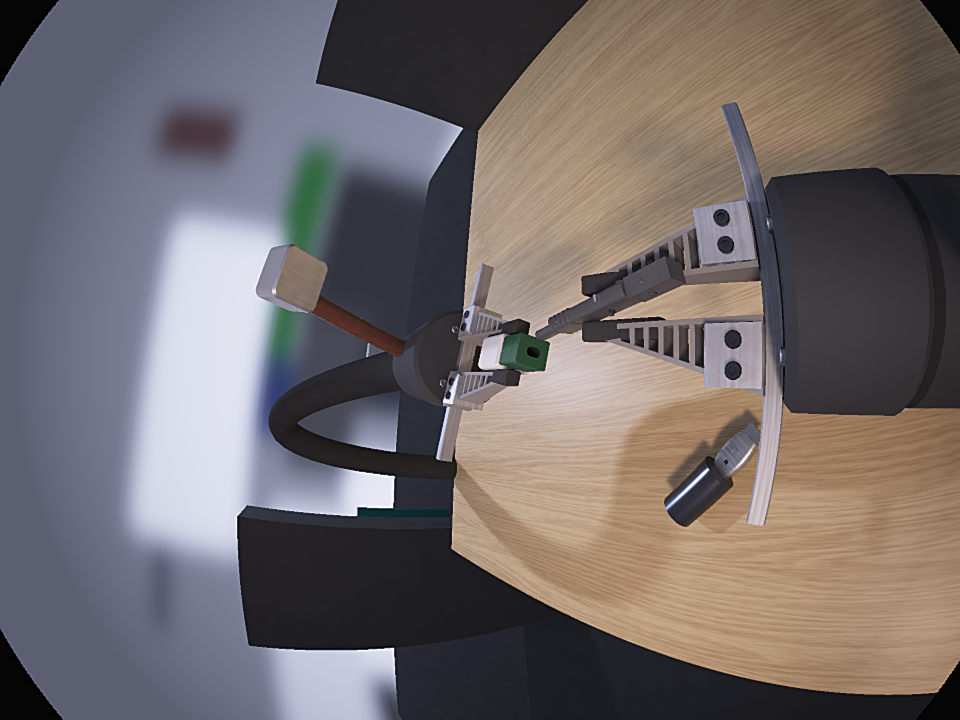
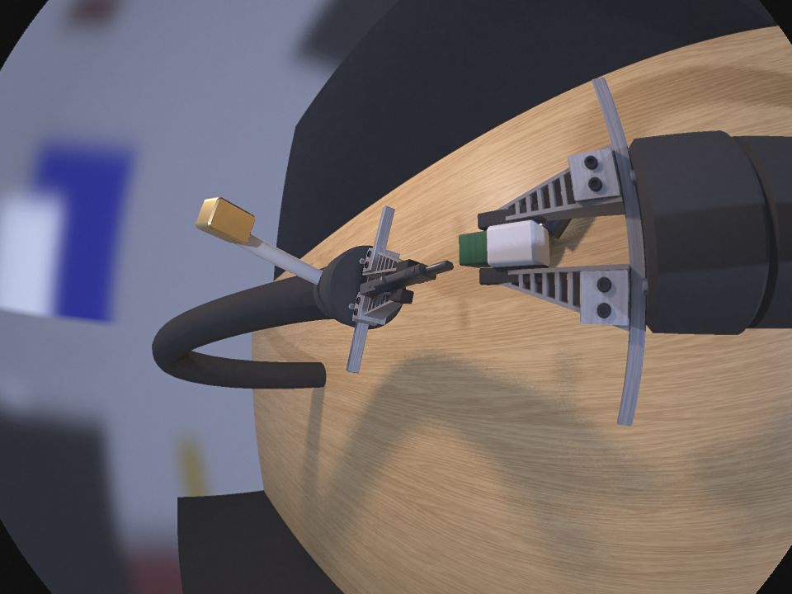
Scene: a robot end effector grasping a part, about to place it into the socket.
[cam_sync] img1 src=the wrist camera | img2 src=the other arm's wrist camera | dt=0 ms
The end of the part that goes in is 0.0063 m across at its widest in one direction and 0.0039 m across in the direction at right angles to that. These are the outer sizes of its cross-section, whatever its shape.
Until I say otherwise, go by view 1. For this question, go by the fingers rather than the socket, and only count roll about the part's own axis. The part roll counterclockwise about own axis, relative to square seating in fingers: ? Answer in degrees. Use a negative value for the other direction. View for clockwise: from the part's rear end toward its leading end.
0
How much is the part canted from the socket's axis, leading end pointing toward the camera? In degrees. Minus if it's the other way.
3
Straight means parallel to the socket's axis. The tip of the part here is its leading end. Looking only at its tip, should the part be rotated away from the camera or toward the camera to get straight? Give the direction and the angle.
Away from the camera, 3°
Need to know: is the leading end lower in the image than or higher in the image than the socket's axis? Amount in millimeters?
higher, 6 mm
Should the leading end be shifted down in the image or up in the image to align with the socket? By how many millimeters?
down, 6 mm
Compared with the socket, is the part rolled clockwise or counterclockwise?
counterclockwise
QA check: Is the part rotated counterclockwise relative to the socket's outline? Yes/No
Yes
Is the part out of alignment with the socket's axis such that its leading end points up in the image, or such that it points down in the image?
down
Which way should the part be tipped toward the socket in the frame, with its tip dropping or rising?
rising
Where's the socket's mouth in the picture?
(533, 352)
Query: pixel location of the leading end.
(541, 335)
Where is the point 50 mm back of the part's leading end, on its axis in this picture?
(632, 291)
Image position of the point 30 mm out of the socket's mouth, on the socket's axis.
(578, 346)
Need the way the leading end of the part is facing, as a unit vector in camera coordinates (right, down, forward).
[-0.45, 0.23, 0.86]
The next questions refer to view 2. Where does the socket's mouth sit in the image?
(468, 252)
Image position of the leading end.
(449, 264)
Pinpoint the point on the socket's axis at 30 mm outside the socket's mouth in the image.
(421, 257)
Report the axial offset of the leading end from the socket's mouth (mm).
9 mm
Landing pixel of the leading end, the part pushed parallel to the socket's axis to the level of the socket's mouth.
(465, 263)
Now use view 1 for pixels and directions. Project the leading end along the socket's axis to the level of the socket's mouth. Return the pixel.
(529, 337)
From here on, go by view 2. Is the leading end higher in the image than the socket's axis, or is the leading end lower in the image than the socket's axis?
lower
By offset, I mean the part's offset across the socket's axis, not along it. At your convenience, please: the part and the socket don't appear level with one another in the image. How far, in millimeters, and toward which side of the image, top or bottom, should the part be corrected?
Toward the top, 5 mm
